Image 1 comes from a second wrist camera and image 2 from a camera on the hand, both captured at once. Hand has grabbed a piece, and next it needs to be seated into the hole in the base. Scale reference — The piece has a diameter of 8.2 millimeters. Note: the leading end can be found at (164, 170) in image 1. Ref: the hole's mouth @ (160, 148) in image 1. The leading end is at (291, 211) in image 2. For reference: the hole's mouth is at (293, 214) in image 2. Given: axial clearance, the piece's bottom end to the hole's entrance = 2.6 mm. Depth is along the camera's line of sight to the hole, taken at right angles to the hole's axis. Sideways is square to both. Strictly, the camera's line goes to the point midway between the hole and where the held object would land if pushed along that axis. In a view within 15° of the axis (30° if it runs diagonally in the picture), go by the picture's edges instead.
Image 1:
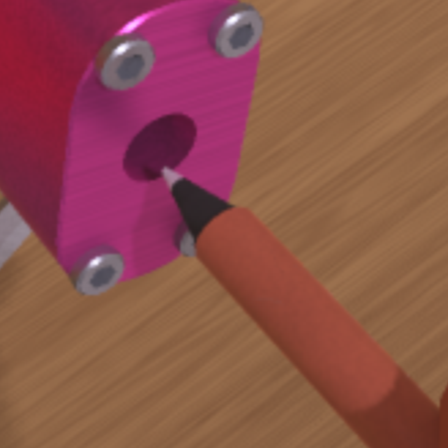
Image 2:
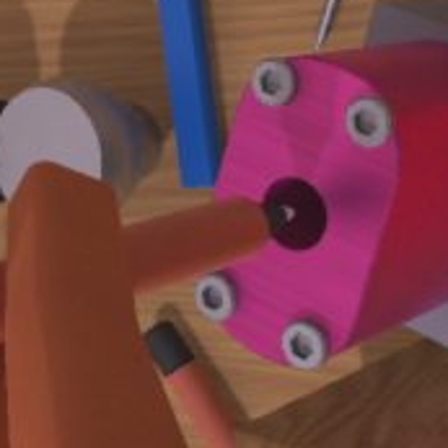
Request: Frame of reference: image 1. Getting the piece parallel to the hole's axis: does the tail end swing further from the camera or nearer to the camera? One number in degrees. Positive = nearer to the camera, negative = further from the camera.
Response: 0
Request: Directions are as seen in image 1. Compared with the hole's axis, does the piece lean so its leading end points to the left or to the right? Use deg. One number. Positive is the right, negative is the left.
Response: -1
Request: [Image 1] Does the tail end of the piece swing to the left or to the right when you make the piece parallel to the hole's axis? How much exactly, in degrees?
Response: left, 1°
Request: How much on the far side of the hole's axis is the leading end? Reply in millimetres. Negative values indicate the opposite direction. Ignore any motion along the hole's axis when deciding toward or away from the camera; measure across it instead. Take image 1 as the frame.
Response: 0.4
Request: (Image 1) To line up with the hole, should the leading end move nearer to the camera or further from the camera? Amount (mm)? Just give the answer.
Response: nearer, 0.4 mm
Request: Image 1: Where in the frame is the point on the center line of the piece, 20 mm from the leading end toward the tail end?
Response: (262, 275)
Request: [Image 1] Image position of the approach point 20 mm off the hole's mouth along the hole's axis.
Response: (255, 252)
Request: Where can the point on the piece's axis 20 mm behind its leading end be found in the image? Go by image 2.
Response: (209, 236)
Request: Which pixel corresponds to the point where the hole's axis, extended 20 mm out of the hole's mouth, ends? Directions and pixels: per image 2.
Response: (214, 237)
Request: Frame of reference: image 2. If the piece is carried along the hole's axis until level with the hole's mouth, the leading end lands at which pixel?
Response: (301, 208)
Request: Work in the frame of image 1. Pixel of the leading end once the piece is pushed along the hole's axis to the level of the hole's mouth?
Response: (152, 157)
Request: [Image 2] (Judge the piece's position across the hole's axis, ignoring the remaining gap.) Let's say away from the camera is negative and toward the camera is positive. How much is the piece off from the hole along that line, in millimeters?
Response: +1.4 mm
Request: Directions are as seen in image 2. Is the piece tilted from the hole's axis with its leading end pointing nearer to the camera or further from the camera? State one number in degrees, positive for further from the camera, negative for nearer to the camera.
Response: -1
